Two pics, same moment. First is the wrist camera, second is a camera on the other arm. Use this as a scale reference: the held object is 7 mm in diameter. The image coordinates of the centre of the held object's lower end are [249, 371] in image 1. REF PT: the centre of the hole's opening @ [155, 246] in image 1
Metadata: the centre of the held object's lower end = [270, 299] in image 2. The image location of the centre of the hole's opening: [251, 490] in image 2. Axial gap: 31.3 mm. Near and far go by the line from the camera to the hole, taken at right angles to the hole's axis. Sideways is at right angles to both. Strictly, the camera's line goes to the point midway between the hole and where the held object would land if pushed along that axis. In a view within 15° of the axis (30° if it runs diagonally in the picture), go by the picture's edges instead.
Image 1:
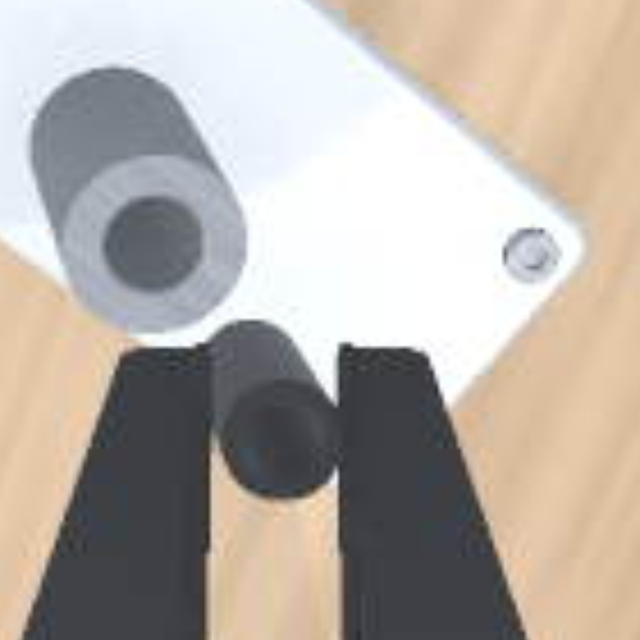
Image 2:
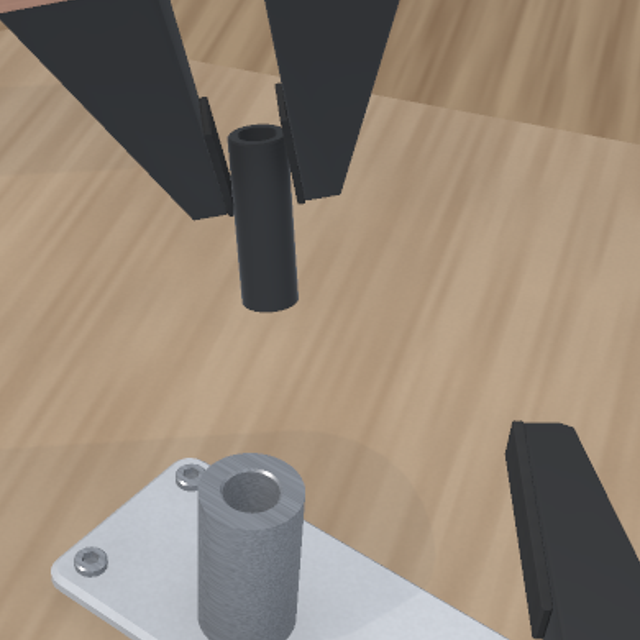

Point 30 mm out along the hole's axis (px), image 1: [222, 395]
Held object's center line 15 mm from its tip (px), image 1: [272, 419]
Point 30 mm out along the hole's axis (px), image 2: [257, 318]
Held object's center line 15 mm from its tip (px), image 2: [261, 184]
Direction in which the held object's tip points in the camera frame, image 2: [0.08, 0.84, 0.54]
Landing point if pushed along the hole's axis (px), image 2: [262, 479]
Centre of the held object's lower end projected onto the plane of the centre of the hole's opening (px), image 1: [175, 219]

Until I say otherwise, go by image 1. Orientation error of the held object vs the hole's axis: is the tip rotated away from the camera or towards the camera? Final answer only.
Away

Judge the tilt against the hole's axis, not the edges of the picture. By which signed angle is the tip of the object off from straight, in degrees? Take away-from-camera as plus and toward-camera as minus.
+13.3°

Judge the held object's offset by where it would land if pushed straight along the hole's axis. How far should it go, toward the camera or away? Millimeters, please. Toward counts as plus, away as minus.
-1.3 mm
